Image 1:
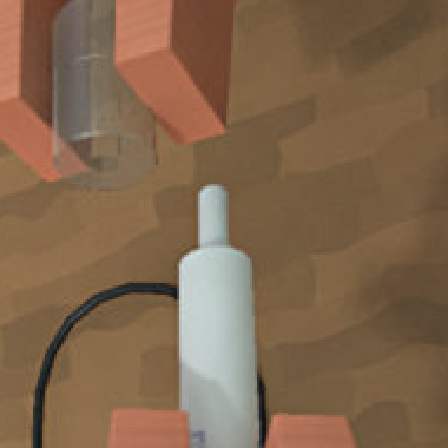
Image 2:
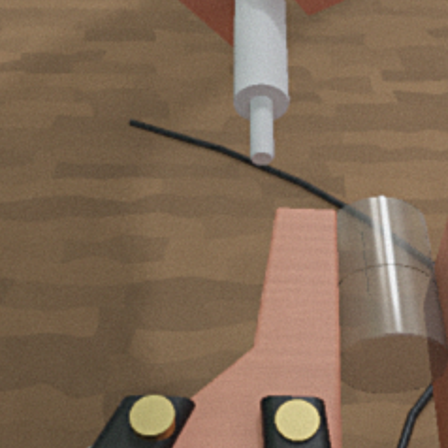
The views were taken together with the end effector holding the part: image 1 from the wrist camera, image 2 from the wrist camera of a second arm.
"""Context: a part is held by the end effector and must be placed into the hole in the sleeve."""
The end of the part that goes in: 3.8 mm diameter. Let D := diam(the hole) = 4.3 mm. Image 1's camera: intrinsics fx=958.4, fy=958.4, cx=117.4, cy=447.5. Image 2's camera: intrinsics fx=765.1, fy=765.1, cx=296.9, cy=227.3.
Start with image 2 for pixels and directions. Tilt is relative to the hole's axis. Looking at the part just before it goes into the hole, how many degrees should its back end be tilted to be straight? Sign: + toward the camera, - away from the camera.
-8°

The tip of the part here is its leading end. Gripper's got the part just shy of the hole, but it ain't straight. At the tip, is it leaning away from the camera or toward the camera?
Away

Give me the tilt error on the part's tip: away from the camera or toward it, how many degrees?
Away from the camera, 8°

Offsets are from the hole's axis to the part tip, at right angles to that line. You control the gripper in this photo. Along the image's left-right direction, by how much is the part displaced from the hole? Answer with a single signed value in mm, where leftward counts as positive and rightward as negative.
+17 mm

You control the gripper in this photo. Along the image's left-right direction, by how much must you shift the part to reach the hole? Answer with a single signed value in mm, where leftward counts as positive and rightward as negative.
-17 mm

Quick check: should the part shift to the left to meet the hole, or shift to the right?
It should shift to the right.

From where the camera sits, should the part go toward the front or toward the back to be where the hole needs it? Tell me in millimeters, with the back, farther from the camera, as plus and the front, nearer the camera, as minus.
+5 mm

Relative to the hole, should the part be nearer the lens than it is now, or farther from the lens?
Farther
